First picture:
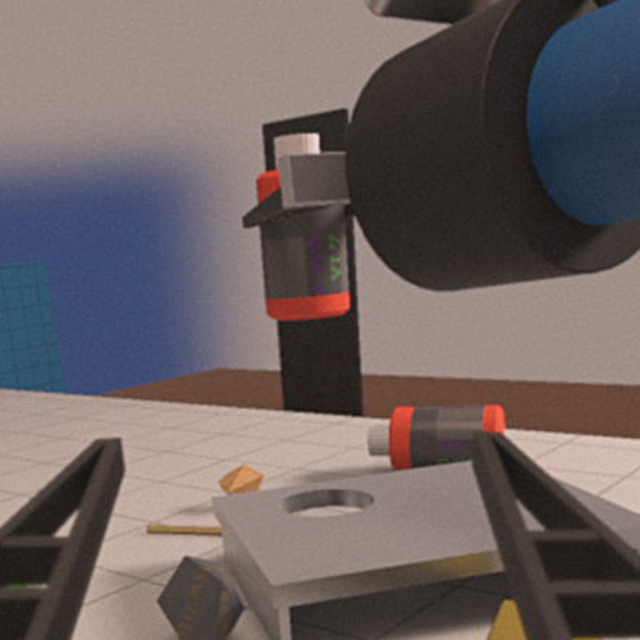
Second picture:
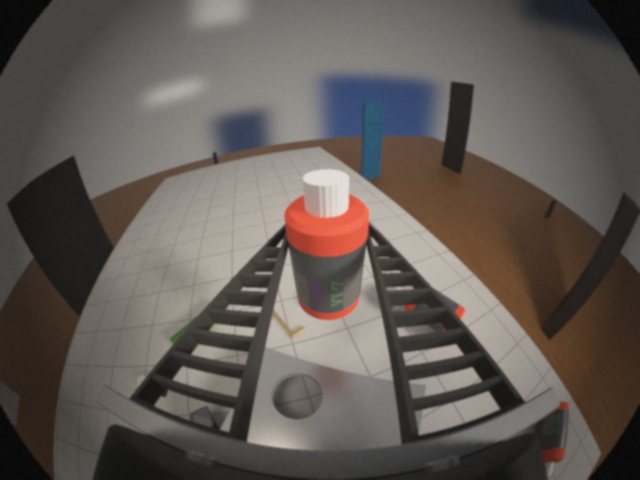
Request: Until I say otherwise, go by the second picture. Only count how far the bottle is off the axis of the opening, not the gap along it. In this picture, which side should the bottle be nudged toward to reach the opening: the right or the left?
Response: It should be nudged toward the left.
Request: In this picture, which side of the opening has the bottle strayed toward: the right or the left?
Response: It has strayed toward the right.
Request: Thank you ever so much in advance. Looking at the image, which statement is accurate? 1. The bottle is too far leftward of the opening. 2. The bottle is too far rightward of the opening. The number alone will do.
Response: 2
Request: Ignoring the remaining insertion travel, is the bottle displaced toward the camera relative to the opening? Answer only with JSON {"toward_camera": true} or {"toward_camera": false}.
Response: {"toward_camera": false}
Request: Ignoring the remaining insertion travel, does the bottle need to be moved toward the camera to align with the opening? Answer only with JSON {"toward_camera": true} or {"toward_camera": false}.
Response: {"toward_camera": true}
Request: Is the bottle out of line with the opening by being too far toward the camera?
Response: No
